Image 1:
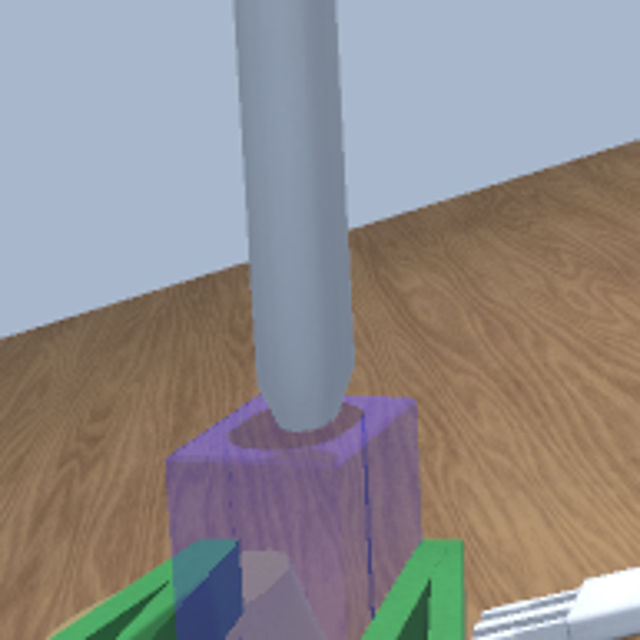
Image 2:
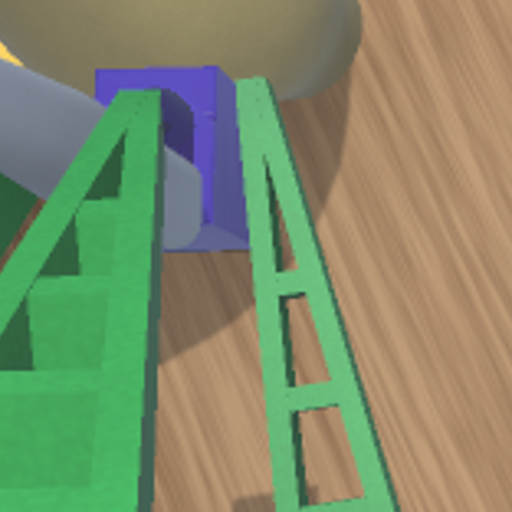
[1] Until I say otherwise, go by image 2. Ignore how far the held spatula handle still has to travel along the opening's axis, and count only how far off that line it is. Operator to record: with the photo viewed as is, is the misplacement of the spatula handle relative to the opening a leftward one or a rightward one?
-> Rightward
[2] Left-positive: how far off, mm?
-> -4.7 mm
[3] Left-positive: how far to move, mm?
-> 4.7 mm
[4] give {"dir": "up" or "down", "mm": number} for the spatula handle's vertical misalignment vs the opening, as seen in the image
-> {"dir": "down", "mm": 7.7}
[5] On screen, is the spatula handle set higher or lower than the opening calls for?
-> lower
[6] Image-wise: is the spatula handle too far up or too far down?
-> Too far down
